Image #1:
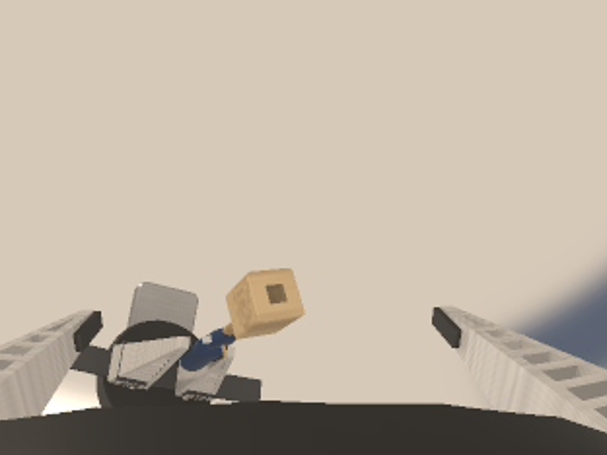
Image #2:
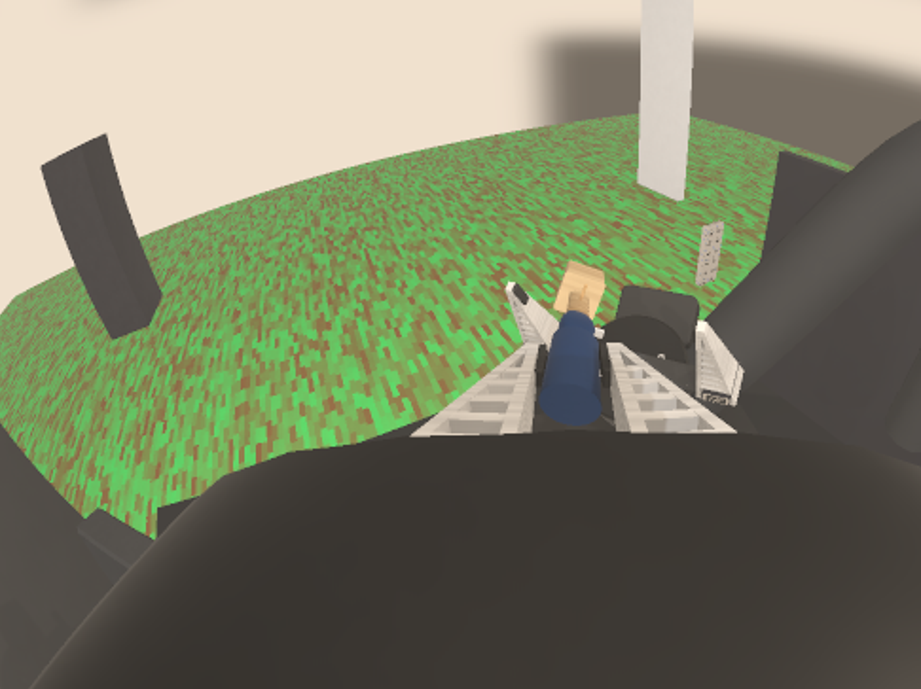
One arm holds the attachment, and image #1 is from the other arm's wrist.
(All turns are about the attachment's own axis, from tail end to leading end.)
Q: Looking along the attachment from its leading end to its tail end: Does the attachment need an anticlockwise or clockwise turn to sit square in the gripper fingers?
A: clockwise

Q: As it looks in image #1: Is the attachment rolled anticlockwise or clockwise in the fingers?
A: anticlockwise

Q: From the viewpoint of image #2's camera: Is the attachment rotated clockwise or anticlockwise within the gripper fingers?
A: clockwise

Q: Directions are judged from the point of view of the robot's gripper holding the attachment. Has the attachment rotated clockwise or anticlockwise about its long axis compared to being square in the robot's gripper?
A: clockwise
